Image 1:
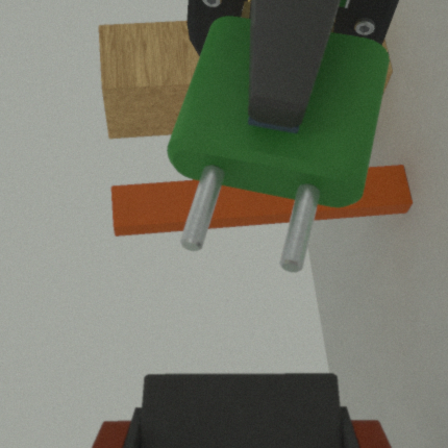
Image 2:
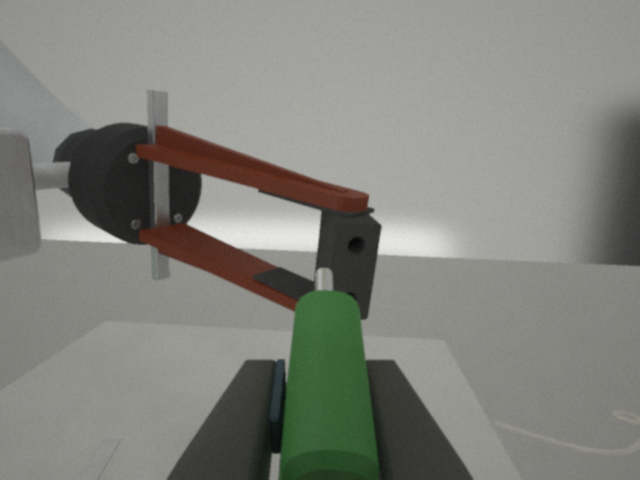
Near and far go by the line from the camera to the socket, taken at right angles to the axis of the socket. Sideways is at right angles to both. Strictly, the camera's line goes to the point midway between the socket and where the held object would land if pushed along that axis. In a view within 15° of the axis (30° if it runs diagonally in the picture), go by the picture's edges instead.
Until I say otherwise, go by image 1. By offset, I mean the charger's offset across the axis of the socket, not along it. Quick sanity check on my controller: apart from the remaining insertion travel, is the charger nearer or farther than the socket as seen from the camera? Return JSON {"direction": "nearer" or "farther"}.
{"direction": "nearer"}

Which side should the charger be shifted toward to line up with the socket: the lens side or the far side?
the far side

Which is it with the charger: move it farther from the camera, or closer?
Move it farther from the camera, 14.8 mm.

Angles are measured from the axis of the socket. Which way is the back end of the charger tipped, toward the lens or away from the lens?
Toward the lens

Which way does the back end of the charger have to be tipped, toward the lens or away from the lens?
Away from the lens

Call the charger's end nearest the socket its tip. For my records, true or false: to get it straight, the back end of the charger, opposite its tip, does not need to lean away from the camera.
False

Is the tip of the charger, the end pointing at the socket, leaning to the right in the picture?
No
